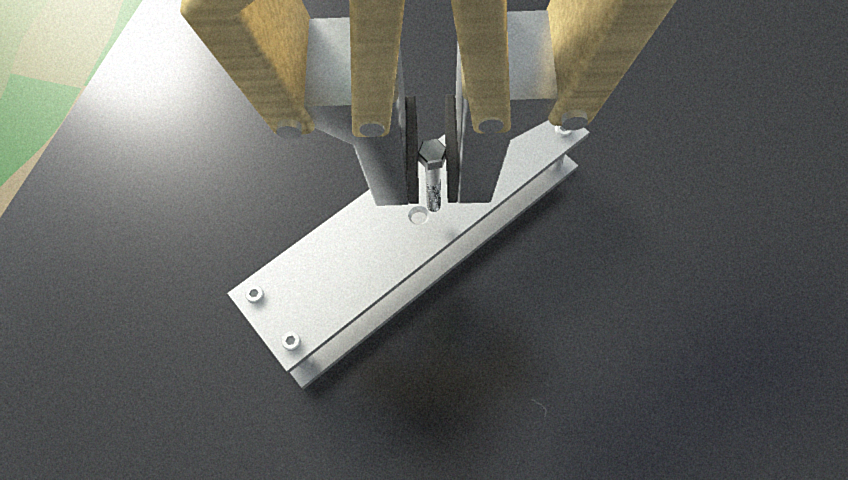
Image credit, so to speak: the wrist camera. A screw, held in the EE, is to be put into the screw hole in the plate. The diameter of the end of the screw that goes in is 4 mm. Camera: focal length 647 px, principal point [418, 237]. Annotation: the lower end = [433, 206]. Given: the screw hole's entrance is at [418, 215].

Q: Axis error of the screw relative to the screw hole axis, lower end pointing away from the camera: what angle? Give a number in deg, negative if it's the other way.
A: 3
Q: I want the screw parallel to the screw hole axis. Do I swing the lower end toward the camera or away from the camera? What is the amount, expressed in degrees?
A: Toward, 3 degrees
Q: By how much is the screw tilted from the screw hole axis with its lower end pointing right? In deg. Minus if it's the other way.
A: 0
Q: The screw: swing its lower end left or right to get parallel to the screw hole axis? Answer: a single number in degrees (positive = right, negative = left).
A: 0
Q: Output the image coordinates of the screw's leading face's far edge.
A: [433, 199]
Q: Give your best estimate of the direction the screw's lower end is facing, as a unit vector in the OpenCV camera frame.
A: [0.03, 0.39, 0.92]
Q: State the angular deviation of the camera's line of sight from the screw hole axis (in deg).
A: 28 degrees
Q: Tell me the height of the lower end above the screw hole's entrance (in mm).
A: 5.1 mm
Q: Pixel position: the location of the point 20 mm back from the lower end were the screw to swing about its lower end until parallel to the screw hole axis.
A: [432, 168]
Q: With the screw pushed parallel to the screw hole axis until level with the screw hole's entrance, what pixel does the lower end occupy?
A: [434, 214]
